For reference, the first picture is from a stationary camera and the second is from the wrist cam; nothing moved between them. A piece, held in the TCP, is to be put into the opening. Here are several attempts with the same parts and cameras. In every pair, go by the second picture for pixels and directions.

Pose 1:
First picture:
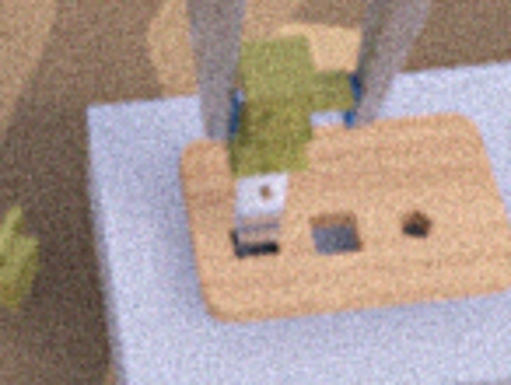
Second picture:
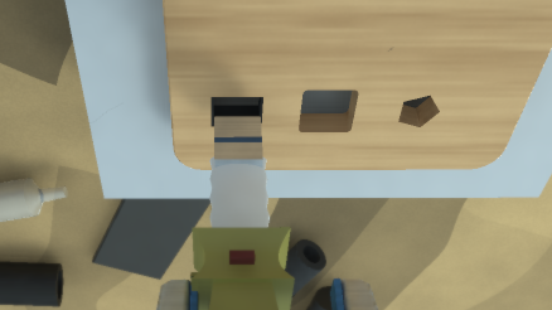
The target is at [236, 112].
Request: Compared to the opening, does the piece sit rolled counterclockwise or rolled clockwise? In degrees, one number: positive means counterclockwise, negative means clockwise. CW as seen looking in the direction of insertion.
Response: 0
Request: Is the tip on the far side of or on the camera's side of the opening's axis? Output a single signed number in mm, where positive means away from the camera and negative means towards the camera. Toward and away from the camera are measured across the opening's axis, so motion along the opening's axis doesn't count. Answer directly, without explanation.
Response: 0.0
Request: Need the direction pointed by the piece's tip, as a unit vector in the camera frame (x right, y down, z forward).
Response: [-0.01, -0.84, 0.55]
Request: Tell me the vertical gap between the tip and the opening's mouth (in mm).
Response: 5.1 mm

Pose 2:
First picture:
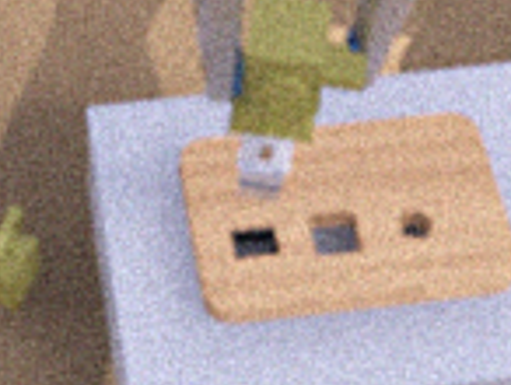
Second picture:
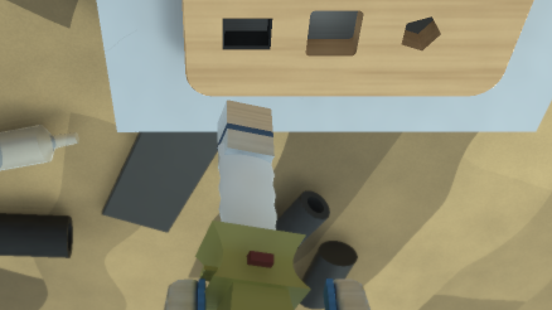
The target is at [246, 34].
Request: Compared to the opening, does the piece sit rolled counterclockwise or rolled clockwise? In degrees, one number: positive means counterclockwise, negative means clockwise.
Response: -16
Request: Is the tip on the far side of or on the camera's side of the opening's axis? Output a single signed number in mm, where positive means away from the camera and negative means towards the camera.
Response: 1.1
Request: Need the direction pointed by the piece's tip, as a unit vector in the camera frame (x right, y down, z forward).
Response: [-0.02, -0.88, 0.47]
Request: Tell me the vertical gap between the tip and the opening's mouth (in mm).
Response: 26.0 mm

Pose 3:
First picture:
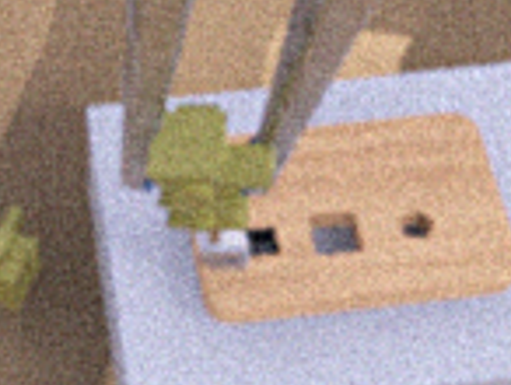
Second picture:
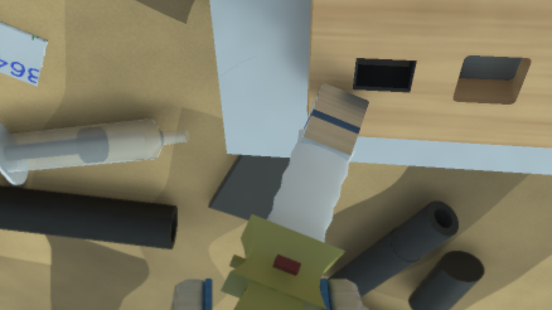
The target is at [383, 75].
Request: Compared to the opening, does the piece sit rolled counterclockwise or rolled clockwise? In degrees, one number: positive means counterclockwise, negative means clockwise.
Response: -15
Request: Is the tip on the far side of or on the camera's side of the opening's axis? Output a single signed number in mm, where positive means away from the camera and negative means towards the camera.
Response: 4.7
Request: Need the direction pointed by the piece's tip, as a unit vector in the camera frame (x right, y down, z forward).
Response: [0.33, -0.90, 0.28]
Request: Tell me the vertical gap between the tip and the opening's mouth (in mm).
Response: 2.2 mm

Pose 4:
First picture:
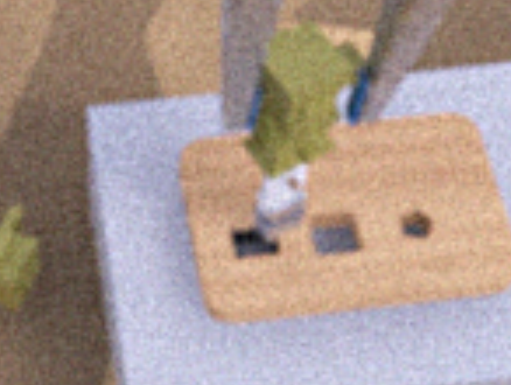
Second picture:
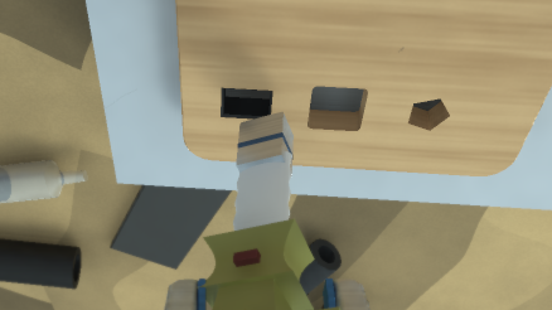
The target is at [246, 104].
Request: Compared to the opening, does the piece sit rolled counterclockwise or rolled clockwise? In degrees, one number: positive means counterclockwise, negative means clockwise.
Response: 23
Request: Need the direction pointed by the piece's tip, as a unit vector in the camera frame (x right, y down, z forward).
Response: [0.08, -0.84, 0.54]
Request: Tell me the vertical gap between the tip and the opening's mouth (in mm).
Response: 7.2 mm

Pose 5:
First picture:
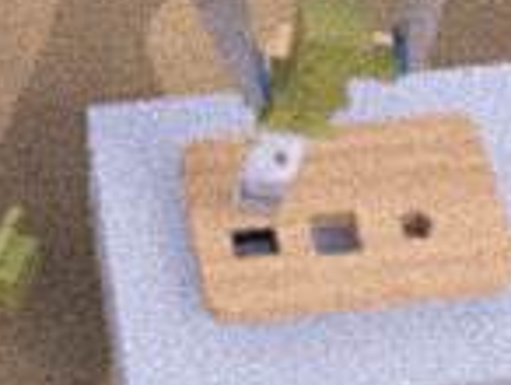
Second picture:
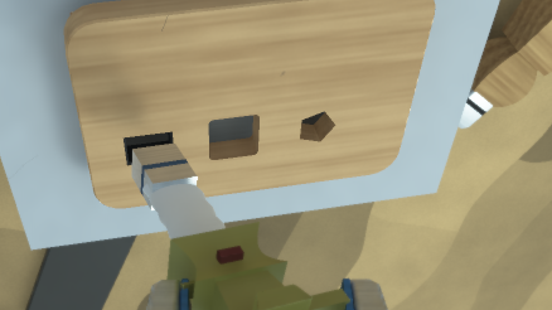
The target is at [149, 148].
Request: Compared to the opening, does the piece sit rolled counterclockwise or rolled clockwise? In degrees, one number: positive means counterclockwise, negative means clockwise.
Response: -9
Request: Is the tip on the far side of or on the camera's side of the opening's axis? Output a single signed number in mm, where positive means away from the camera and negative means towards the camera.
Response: -4.9
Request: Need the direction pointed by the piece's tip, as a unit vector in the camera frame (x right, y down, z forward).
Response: [-0.41, -0.69, 0.60]
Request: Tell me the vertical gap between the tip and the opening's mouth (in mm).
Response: 9.0 mm
